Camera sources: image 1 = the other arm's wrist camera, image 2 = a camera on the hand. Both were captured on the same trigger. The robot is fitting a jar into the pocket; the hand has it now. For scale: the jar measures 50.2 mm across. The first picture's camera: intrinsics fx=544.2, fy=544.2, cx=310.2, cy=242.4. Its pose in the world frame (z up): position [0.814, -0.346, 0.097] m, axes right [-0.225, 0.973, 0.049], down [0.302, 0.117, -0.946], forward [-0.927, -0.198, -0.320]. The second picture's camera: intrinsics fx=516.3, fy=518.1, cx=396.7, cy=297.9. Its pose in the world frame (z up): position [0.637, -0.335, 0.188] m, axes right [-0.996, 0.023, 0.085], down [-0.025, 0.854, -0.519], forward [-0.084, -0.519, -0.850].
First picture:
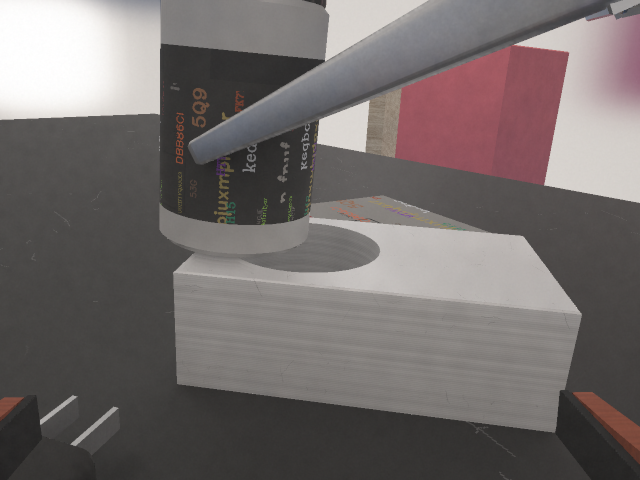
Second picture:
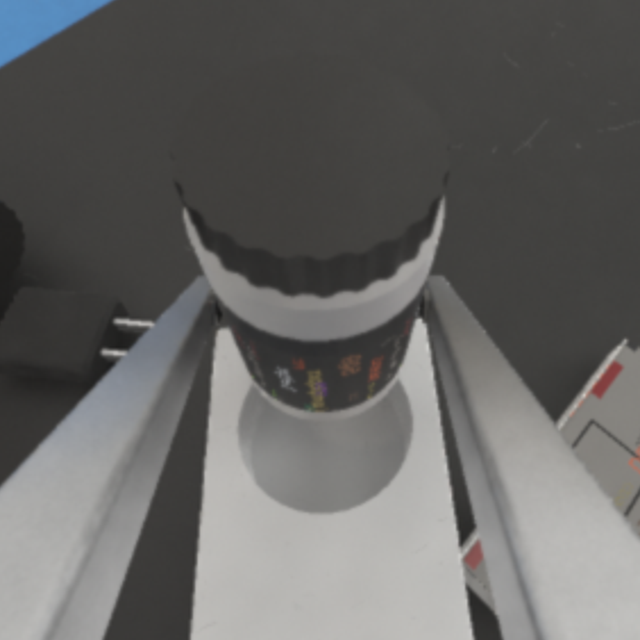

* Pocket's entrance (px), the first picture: [304, 244]
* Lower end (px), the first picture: [234, 233]
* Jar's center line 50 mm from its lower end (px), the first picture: [242, 83]
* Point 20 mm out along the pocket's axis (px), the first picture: [306, 186]
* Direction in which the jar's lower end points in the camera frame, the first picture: [-0.09, 0.94, 0.32]
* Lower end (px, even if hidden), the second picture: [326, 344]
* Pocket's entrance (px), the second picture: [326, 420]
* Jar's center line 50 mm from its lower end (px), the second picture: [321, 258]
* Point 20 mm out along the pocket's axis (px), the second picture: [324, 396]
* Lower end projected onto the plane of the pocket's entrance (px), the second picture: [326, 346]
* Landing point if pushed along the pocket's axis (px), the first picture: [234, 237]

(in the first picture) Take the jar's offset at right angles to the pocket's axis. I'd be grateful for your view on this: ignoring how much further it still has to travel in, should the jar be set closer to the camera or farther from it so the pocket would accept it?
closer

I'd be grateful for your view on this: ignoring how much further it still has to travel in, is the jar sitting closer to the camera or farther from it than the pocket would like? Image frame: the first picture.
farther

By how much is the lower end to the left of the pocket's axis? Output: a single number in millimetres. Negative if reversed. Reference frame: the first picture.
23.7

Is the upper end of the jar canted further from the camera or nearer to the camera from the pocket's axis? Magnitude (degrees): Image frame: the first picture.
0°

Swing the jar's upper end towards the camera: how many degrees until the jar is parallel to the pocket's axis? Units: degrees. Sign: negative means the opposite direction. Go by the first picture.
0

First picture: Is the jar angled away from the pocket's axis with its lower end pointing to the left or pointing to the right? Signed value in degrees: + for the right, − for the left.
-3

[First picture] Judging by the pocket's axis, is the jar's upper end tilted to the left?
No

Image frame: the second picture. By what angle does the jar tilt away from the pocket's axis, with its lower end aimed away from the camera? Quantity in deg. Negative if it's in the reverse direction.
3

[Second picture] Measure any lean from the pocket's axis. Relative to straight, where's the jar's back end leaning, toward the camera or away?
It's leaning toward the camera.
